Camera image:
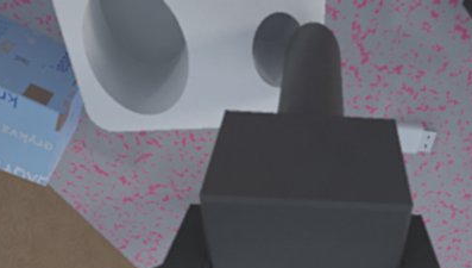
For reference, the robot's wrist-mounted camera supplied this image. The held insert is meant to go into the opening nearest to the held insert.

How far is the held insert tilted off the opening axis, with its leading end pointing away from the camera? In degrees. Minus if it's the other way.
5.3

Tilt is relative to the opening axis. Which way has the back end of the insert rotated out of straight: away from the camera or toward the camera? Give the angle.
Toward the camera, 5.3°

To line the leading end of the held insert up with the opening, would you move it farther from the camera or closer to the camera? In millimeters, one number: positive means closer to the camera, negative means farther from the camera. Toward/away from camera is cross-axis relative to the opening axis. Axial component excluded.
4.6

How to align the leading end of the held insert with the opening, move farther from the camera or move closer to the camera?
Closer

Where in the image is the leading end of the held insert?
(312, 62)

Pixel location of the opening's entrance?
(279, 51)

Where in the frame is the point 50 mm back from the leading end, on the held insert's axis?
(310, 118)

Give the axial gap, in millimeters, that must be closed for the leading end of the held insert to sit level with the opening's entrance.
10.2 mm

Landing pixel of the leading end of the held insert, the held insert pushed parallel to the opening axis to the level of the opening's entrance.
(309, 52)

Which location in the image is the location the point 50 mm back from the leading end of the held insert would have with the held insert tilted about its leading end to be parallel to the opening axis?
(335, 122)
